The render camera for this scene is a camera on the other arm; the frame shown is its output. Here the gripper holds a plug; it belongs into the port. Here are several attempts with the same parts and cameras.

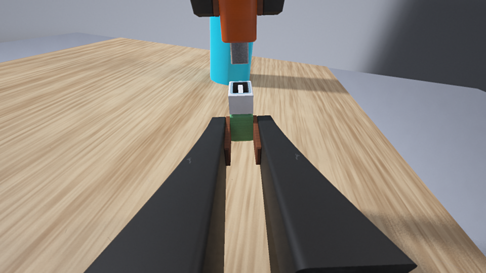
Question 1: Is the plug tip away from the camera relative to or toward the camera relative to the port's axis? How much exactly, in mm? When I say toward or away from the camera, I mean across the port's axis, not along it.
away, 0.1 mm

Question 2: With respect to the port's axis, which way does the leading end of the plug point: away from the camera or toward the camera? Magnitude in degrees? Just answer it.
away, 0.3°
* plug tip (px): [239, 59]
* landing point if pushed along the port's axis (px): [240, 87]

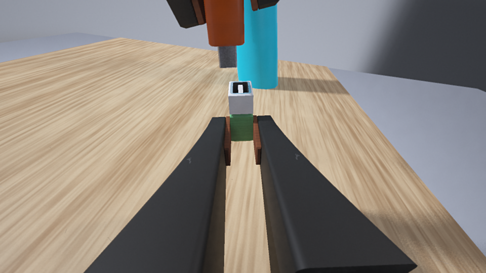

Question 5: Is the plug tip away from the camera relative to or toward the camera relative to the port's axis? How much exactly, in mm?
toward, 2.6 mm

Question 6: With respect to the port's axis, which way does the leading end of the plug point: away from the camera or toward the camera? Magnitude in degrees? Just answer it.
0.0°
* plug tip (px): [228, 63]
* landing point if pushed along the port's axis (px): [229, 90]

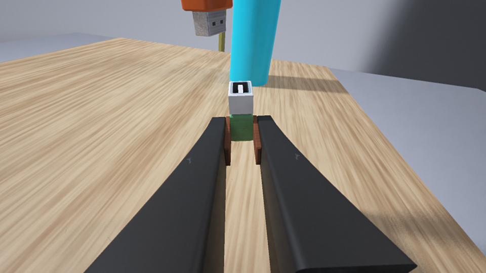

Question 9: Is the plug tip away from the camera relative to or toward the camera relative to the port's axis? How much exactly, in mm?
away, 3.9 mm

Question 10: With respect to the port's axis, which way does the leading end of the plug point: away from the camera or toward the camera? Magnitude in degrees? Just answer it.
away, 1.5°
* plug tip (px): [211, 33]
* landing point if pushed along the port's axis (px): [216, 85]

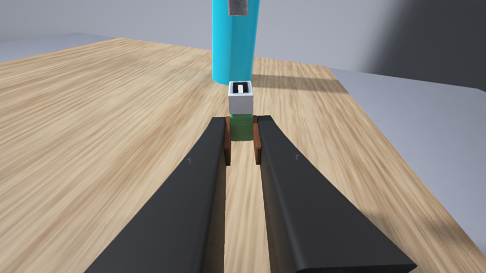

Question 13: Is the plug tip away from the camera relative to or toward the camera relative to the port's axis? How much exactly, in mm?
0.0 mm

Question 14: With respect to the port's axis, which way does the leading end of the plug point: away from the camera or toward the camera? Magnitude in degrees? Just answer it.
0.0°
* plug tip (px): [238, 14]
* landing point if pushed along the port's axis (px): [240, 87]

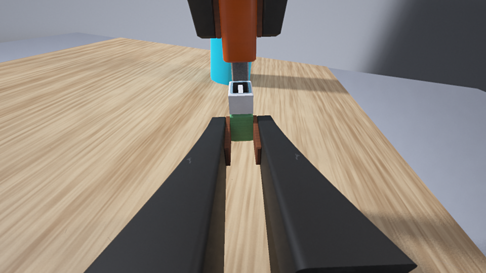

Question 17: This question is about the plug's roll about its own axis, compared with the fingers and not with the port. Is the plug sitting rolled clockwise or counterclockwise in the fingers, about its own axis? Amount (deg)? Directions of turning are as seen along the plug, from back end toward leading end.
0.0°

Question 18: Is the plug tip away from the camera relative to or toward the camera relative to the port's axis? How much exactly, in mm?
0.0 mm

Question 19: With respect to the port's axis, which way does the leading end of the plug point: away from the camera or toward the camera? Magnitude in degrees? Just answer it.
0.0°
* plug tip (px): [240, 76]
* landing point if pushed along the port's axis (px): [240, 87]

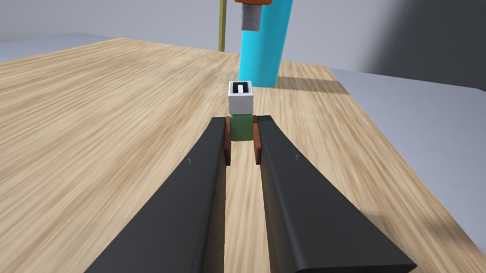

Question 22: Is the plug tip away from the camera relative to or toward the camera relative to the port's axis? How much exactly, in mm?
away, 0.4 mm

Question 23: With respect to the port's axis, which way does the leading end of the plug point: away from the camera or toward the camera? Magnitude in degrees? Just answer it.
0.0°
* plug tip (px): [249, 28]
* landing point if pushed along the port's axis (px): [249, 86]

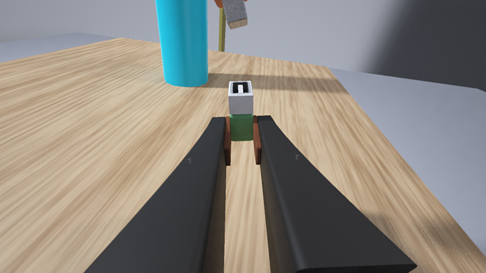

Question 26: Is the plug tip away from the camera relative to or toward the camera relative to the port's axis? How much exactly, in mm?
toward, 5.1 mm

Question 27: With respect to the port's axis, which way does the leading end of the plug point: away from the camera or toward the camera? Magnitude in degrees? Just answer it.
toward, 15.3°
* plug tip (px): [238, 24]
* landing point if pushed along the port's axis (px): [240, 92]

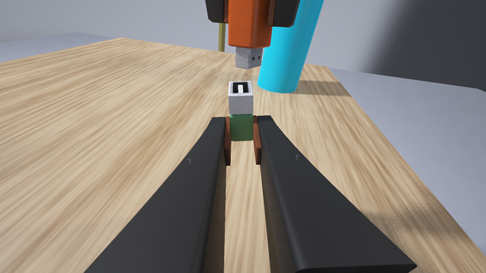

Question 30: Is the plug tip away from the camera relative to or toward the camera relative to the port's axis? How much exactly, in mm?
away, 3.1 mm

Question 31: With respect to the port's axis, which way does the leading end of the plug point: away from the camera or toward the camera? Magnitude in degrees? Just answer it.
toward, 6.6°
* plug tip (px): [248, 66]
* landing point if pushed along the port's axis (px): [248, 84]
